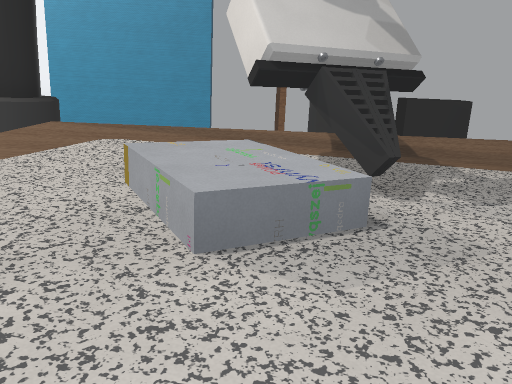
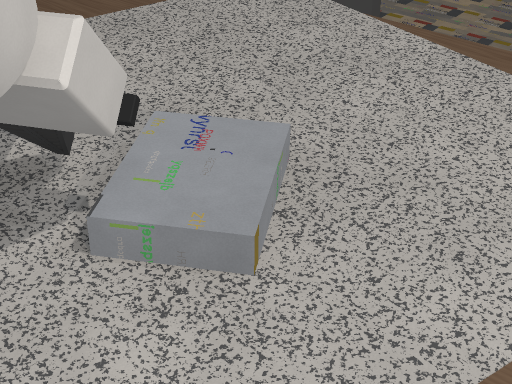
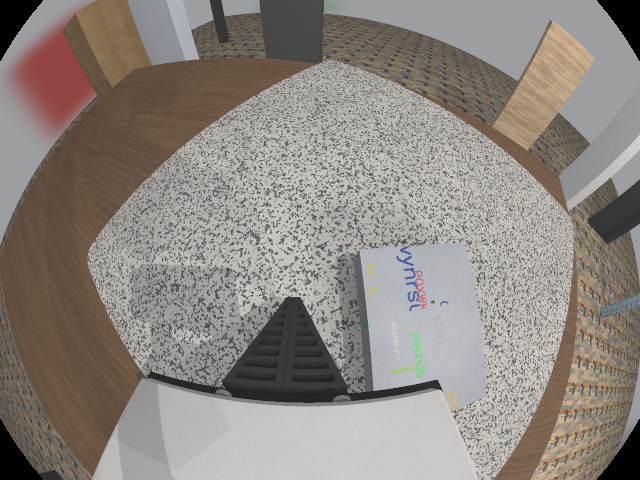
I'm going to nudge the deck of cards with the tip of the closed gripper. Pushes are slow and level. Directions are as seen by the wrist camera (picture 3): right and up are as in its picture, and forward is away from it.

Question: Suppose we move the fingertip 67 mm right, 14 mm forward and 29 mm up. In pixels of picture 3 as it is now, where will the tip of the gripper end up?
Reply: (416, 248)

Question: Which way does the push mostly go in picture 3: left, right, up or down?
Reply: right

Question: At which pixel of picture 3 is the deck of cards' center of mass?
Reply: (424, 332)

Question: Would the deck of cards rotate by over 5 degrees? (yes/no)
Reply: yes
